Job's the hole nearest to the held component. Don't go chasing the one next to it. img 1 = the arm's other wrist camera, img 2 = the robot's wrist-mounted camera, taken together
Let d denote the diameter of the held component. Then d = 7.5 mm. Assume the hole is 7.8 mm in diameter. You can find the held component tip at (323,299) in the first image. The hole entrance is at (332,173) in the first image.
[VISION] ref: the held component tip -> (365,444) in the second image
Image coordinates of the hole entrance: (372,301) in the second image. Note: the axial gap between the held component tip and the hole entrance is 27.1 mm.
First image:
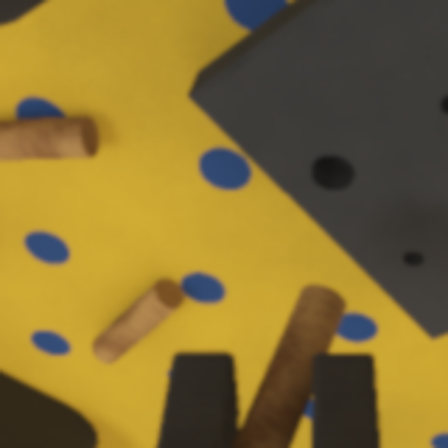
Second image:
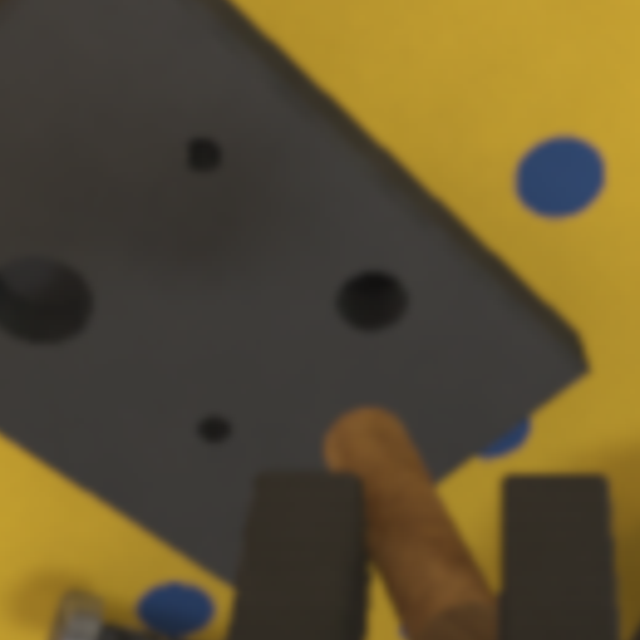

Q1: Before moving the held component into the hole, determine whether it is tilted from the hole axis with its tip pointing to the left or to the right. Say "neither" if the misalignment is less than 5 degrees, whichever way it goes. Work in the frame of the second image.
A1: left
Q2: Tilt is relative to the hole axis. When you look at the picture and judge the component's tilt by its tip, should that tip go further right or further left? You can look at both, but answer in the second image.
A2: The tip should go further right.
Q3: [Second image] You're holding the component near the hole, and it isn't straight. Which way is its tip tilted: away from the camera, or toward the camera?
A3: away
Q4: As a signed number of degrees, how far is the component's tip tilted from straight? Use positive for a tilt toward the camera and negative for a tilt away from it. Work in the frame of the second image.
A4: -8°
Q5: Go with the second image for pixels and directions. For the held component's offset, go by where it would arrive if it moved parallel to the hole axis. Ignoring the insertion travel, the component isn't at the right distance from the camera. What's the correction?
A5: Move it farther from the camera.
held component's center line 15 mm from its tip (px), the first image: (289,381)
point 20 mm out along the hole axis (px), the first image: (316,253)
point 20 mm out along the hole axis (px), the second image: (384,417)
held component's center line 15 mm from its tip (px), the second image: (409,534)
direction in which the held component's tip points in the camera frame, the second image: [-0.32, -0.46, 0.83]
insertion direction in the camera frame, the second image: [-0.13, -0.60, 0.79]
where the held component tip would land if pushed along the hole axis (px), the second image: (350,282)
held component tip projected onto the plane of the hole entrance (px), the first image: (344,185)
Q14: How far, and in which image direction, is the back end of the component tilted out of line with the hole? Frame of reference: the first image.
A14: 10° to the left
